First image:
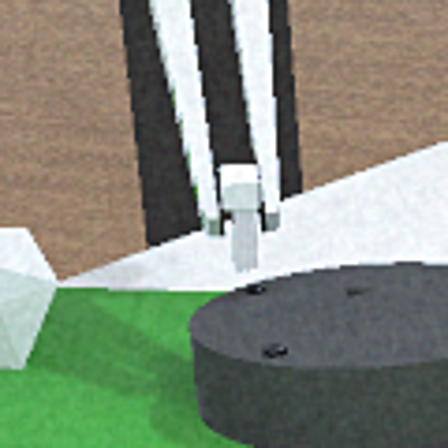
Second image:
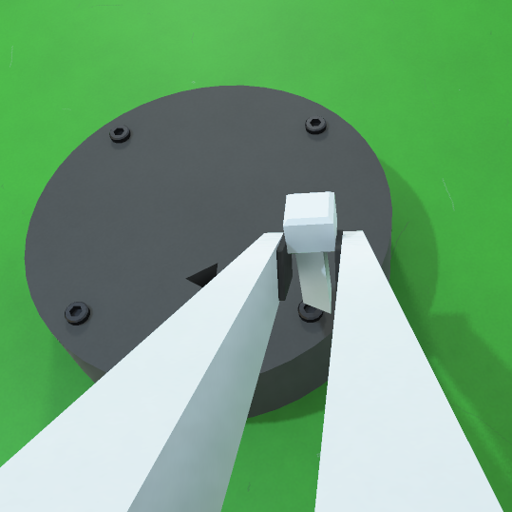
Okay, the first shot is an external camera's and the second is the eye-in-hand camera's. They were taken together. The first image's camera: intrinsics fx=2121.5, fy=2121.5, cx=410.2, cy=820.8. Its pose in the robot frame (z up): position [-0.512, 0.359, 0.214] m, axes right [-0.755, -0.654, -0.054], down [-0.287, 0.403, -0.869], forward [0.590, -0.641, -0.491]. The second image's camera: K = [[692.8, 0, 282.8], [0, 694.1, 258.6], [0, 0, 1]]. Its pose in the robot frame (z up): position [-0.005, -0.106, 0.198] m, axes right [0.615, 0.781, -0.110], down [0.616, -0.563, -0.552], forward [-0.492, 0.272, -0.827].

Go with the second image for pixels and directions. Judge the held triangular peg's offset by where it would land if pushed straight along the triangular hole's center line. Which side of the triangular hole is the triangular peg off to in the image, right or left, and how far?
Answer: Right, 26 mm
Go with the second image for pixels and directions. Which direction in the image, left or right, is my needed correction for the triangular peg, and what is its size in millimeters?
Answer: Left, 26 mm
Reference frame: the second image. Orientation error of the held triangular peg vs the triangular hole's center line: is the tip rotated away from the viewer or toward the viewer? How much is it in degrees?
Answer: 13.8 deg toward
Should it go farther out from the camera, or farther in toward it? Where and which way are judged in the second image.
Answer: Farther out from the camera, 20 mm.
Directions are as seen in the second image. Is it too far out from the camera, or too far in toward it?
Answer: Too far in toward the camera, 20 mm.
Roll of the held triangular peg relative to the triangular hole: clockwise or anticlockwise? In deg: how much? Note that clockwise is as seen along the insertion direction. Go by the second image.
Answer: 0.0 deg
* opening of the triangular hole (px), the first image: [355, 292]
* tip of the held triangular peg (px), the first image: [242, 268]
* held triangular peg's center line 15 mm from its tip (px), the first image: [240, 220]
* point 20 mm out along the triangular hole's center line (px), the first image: [350, 221]
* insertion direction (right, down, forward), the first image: [0.05, 0.87, 0.49]
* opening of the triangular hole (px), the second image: [205, 278]
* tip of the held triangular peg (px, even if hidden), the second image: [322, 303]
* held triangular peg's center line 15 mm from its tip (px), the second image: [315, 256]
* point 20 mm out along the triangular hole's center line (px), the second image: [188, 232]
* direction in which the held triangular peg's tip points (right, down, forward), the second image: [0.13, 0.73, 0.67]
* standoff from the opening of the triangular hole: 6 mm
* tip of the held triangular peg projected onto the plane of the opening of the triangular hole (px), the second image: [323, 316]
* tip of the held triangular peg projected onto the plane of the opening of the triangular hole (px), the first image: [245, 291]
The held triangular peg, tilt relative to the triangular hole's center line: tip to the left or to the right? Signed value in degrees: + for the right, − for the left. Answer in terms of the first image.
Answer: -3.1
